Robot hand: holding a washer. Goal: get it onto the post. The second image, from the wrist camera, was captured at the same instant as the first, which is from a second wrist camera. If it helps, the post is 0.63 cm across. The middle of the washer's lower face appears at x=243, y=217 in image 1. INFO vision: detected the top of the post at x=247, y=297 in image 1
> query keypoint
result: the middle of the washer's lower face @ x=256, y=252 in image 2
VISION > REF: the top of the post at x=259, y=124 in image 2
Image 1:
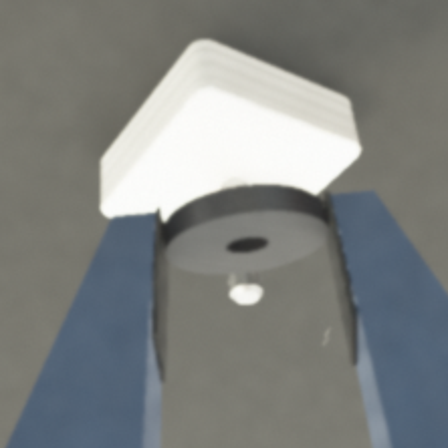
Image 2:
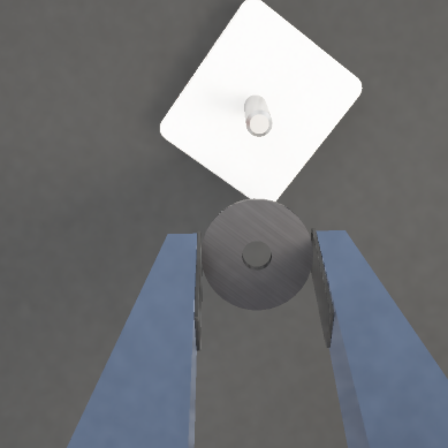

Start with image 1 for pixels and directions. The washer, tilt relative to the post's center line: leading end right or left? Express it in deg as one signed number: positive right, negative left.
-2

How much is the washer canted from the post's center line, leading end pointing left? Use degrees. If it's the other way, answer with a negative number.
2

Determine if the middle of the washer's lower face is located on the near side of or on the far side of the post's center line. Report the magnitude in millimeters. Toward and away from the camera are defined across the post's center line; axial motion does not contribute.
30.8 mm to the near side

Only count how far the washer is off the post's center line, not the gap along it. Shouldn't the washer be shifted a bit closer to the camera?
No

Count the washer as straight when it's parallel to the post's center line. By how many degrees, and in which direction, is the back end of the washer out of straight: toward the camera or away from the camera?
13°, away from the camera

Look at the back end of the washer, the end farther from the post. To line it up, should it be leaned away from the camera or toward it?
Toward it
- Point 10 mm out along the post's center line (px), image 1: x=252, y=343
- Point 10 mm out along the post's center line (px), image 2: x=261, y=132
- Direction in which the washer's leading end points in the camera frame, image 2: [0.03, -0.15, 0.99]
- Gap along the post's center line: 3.1 mm
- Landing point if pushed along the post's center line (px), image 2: x=256, y=247
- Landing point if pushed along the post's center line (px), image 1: x=241, y=202
